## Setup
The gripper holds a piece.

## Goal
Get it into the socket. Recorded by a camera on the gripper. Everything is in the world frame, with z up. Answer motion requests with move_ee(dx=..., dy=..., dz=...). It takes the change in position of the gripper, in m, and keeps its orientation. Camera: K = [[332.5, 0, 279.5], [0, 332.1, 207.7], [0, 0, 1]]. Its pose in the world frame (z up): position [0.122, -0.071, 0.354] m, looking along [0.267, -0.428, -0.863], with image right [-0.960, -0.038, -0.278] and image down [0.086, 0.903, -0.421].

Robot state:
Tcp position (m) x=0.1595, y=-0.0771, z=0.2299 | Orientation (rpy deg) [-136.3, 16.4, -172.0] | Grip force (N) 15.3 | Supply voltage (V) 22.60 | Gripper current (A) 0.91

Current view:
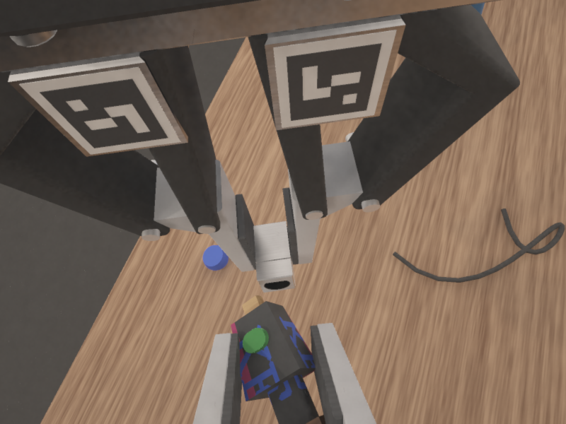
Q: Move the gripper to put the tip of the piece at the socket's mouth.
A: move_ee(dx=-0.0108, dy=-0.0055, dz=0.0028)
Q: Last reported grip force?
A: 15.3 N
